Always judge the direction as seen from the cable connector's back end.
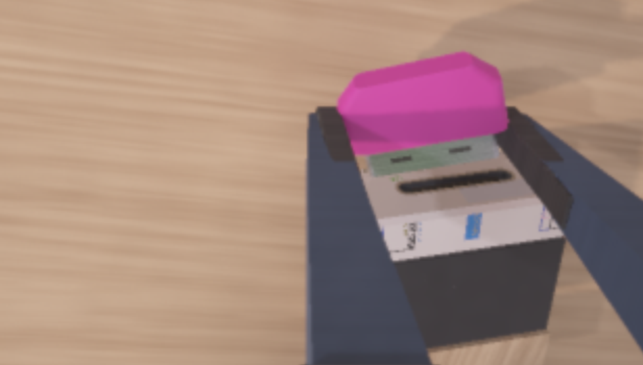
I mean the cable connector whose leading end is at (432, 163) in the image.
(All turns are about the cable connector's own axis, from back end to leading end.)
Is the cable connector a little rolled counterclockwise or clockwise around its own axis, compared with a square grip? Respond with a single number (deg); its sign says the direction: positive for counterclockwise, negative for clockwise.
-8
